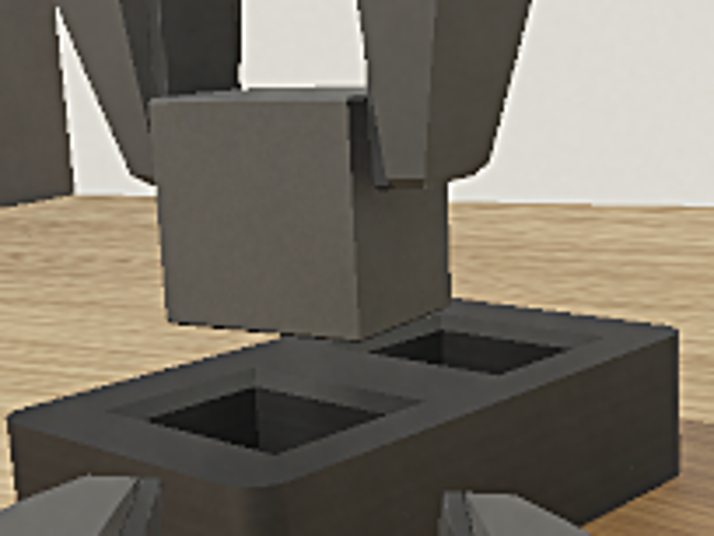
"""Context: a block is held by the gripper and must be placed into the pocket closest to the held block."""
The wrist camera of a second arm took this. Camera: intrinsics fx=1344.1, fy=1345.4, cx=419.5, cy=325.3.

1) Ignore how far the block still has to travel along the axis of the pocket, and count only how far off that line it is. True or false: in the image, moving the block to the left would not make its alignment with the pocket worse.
True

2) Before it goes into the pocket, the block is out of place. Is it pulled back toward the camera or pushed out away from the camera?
Pulled back
